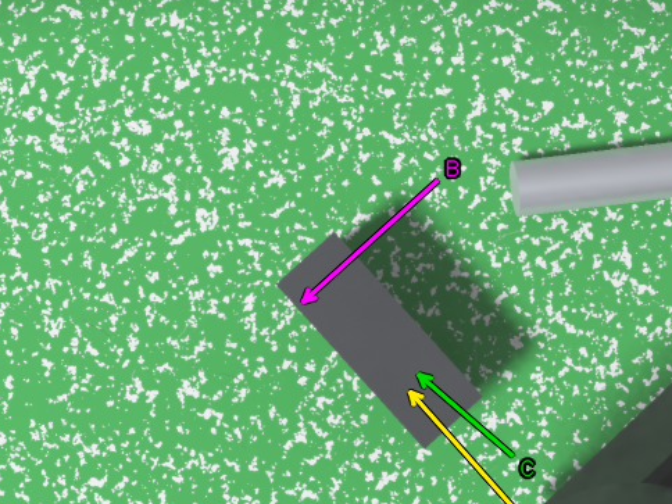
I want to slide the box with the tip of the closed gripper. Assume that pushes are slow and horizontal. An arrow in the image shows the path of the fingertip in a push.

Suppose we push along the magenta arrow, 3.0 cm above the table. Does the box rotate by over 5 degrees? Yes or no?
Yes
